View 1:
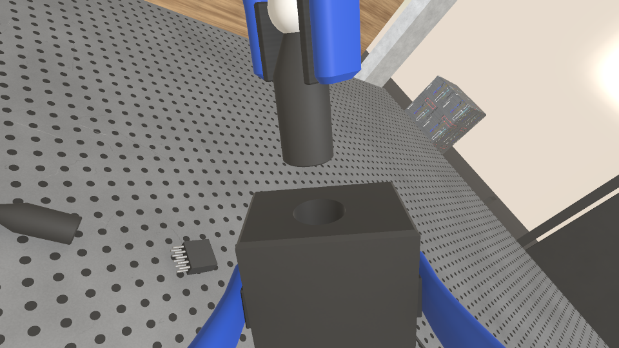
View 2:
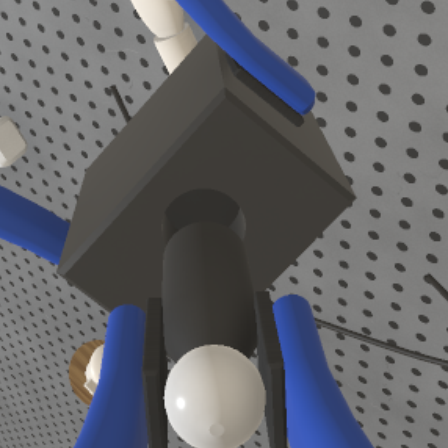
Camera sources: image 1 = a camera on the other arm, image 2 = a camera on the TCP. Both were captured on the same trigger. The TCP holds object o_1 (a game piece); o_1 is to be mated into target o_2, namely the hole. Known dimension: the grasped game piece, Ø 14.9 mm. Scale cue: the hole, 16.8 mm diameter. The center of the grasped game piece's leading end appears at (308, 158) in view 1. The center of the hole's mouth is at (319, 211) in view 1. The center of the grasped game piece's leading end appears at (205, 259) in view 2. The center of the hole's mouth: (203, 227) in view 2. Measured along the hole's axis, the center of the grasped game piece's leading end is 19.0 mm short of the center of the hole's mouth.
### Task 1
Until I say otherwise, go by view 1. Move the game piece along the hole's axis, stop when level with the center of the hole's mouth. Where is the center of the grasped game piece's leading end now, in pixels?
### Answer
(313, 214)

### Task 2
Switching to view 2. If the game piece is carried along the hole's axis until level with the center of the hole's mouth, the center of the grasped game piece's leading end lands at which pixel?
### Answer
(202, 215)

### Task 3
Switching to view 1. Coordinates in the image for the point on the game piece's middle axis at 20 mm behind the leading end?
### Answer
(301, 89)

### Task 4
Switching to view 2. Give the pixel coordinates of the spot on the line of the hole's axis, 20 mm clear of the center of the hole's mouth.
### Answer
(206, 275)

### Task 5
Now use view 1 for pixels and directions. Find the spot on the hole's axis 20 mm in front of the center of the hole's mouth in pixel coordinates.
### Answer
(314, 152)

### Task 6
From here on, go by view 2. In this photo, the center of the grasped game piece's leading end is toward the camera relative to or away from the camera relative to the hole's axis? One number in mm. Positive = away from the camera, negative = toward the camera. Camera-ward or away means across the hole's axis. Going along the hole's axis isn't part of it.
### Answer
-2.6

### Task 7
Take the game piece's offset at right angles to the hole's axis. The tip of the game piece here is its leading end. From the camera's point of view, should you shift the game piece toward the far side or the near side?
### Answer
The far side

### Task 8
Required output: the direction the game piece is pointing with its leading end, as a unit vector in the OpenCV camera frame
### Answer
[0.01, -0.29, 0.96]

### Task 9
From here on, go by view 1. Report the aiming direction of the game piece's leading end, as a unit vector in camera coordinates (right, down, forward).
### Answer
[0.08, 0.92, 0.39]
